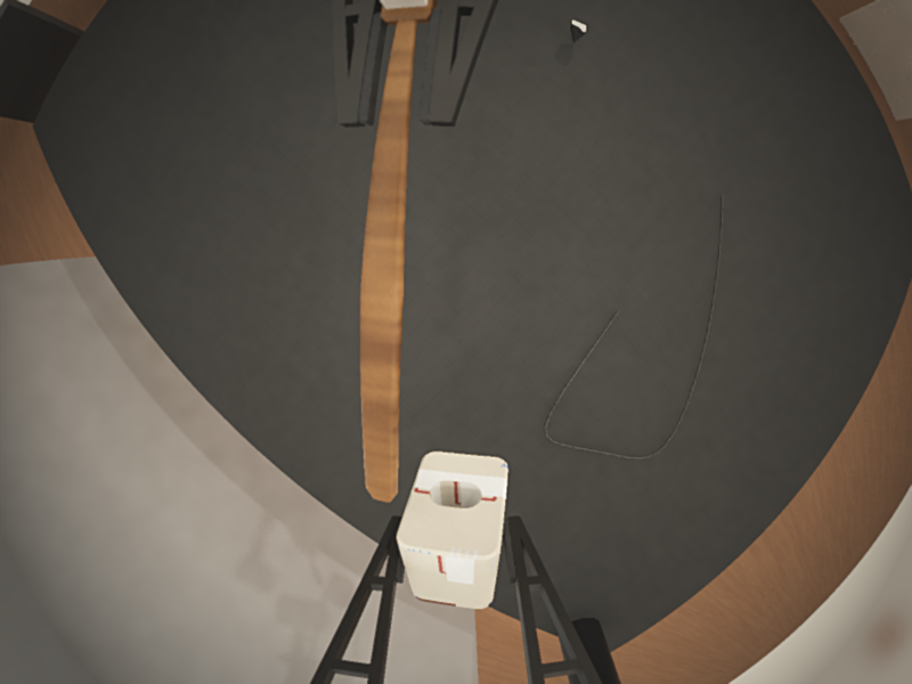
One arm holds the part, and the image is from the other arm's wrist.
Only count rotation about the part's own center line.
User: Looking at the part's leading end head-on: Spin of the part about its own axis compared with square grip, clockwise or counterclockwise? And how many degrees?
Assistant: 0 deg
